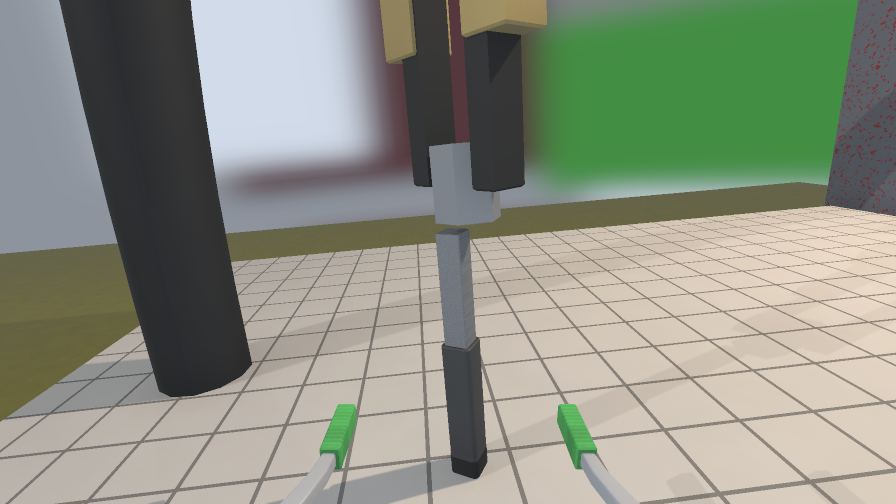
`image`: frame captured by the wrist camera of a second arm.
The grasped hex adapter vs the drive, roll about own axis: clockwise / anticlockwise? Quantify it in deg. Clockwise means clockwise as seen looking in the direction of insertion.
8 deg anticlockwise
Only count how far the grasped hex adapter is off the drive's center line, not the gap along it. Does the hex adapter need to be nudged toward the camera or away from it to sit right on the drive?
Away from it
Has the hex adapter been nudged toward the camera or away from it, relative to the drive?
Toward it
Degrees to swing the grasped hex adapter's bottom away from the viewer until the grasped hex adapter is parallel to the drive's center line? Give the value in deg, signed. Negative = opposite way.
3
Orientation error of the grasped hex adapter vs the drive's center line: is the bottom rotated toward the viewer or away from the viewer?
toward
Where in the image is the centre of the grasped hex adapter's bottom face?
(468, 220)
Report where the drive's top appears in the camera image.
(452, 231)
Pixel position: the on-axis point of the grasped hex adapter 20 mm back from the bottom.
(465, 177)
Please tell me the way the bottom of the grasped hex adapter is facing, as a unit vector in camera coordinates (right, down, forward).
[0.08, 0.97, 0.22]
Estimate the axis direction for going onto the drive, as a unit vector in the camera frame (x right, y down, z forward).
[0.08, 0.96, 0.27]
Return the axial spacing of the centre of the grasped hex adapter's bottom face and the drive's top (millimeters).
5.6
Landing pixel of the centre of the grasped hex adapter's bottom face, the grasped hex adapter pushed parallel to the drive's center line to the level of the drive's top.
(469, 231)
